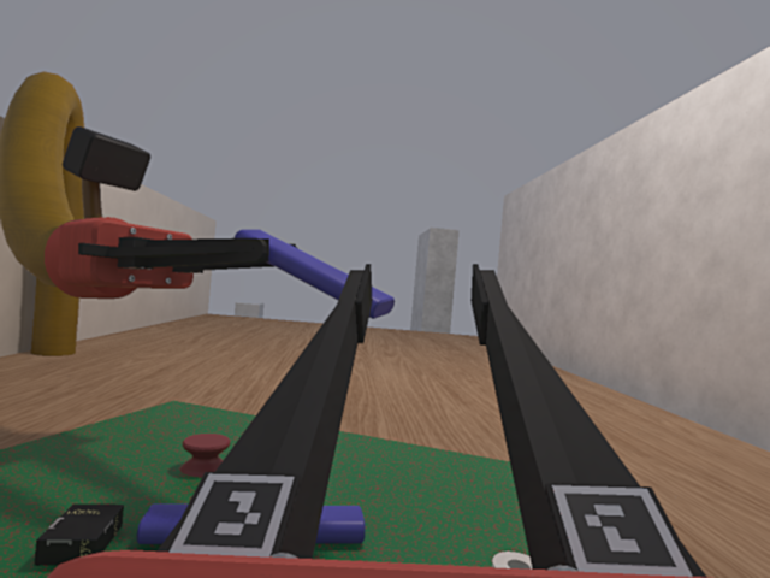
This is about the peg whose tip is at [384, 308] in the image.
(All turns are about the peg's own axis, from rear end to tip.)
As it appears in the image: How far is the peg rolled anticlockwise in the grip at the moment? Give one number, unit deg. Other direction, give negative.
9
